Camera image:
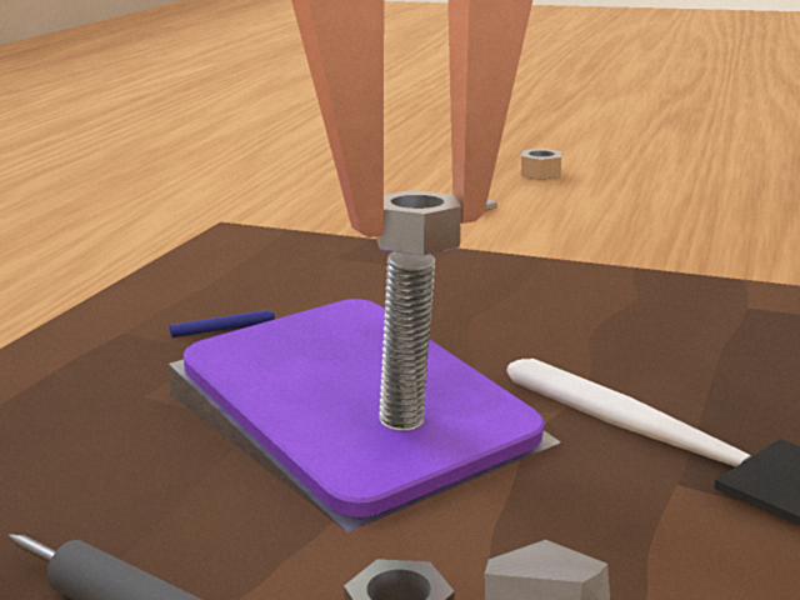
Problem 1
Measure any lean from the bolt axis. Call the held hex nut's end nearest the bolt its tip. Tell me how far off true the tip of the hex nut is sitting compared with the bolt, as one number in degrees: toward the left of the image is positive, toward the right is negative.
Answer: -3.1°
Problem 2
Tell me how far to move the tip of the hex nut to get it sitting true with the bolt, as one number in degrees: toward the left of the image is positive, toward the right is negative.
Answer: 3.1°
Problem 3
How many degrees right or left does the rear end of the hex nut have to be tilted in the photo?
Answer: 3.1° right.
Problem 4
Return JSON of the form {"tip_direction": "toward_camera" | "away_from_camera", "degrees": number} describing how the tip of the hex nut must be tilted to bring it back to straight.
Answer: {"tip_direction": "away_from_camera", "degrees": 6.9}
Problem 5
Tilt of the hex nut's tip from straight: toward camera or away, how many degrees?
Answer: Toward, 6.9°
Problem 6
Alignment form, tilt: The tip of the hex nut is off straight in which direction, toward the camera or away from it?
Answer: The tip is off straight by 6.9° toward the camera.
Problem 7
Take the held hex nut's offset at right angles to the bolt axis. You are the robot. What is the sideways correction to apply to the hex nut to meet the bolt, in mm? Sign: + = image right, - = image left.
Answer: -1.1 mm
